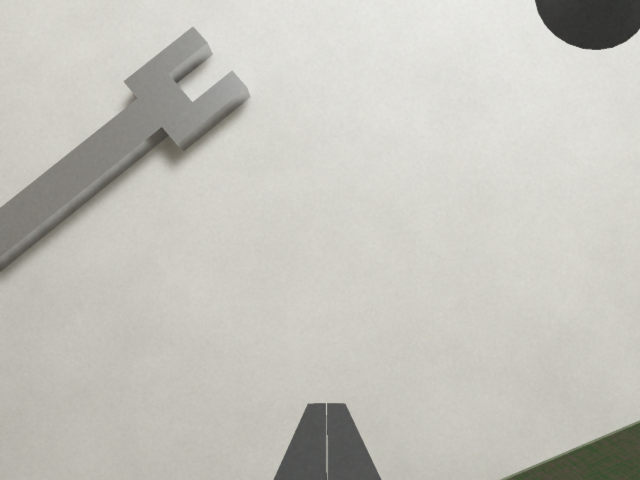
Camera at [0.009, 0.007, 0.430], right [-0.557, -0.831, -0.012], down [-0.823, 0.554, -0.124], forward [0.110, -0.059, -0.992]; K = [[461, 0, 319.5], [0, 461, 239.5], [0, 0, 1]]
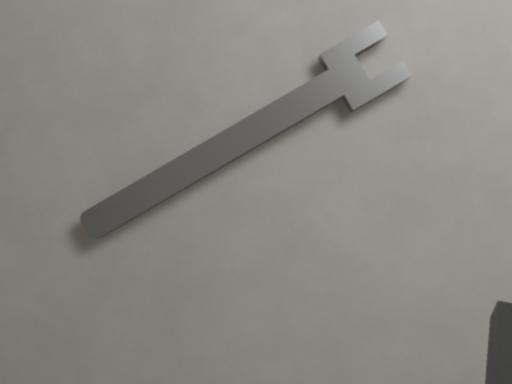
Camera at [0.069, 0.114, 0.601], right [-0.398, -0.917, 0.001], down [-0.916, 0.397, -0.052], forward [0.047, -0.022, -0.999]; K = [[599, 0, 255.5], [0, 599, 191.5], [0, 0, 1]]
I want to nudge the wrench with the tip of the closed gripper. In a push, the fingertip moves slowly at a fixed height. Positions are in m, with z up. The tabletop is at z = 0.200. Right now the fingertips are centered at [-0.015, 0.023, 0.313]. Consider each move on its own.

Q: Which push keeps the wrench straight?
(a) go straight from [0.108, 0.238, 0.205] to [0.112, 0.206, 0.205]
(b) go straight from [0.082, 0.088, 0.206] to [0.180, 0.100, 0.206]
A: (a)

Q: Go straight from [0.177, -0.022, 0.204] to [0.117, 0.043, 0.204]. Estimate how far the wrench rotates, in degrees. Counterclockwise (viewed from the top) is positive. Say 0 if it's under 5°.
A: -21

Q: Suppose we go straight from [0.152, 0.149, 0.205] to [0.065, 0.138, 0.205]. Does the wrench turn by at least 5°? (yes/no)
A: yes

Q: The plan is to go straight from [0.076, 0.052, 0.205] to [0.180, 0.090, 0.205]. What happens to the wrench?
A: It slides, and turns counterclockwise by about 30° (seen from above).

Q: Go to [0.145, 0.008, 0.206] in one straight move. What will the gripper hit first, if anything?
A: The wrench

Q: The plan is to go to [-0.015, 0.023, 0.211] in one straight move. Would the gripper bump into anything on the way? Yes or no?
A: No

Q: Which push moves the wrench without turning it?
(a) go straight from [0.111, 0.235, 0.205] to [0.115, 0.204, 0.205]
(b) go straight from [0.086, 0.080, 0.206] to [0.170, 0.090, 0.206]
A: (a)

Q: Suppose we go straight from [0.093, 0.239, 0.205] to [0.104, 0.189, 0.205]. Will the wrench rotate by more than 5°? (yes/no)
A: no

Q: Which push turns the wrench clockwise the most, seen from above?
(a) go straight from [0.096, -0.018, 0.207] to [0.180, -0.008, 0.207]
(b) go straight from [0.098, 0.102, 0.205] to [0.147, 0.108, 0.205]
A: (b)
